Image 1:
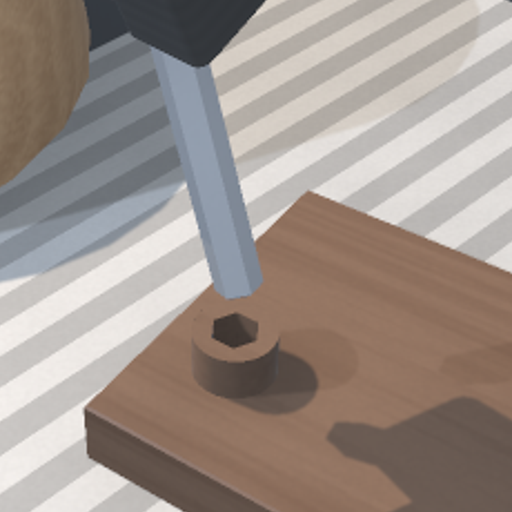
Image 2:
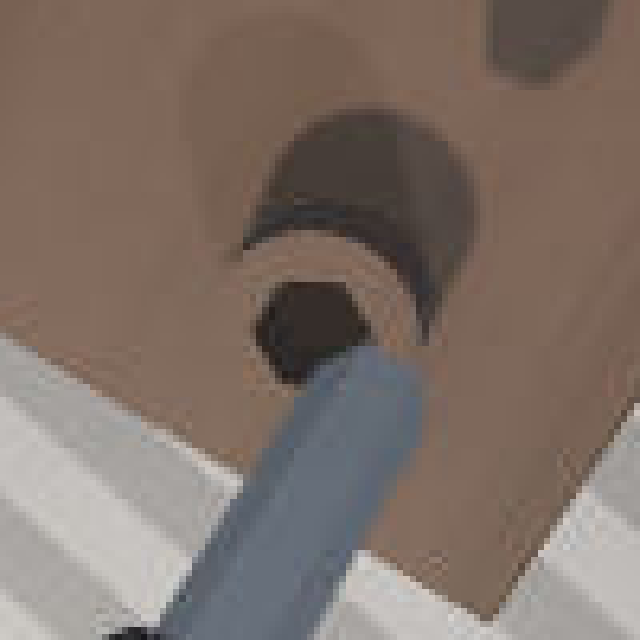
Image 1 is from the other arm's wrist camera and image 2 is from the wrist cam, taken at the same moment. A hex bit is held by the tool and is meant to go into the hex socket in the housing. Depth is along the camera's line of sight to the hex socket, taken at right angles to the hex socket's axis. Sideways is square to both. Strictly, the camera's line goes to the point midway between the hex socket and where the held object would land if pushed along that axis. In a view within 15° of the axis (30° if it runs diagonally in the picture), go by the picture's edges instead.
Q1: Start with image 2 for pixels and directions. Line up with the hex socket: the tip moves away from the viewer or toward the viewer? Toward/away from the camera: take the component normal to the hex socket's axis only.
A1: Away

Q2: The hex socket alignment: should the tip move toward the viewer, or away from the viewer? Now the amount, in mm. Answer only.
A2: 2.3 mm away

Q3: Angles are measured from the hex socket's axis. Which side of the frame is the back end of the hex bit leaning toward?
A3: Left

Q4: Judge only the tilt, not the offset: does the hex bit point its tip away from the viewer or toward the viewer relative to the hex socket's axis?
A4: Toward

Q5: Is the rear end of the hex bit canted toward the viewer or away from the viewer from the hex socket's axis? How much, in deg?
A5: 17 degrees away
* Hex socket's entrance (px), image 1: [235, 330]
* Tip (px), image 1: [239, 288]
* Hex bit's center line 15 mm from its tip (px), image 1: [208, 165]
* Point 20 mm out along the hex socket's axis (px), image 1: [237, 193]
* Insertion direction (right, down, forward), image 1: [0.04, 0.79, 0.62]
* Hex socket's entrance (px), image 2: [312, 334]
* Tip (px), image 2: [374, 391]
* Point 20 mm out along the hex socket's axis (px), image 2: [243, 474]
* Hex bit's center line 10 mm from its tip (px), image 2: [301, 516]
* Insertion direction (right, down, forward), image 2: [0.30, -0.24, 0.92]
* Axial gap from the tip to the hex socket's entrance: 10.3 mm
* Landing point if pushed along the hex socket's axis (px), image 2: [401, 324]
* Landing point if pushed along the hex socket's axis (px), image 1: [238, 356]

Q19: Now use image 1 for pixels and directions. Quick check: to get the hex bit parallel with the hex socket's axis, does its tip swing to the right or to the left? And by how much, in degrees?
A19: 13 degrees left

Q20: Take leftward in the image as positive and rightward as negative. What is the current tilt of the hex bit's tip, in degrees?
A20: -13°

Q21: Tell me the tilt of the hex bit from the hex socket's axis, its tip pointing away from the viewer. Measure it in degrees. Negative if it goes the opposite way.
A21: -12

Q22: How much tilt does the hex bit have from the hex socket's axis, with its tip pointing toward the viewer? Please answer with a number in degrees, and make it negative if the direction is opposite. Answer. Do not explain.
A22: +12

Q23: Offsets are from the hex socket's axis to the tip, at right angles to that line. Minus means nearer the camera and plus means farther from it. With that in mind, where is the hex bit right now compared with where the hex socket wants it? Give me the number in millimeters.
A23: -4.2 mm
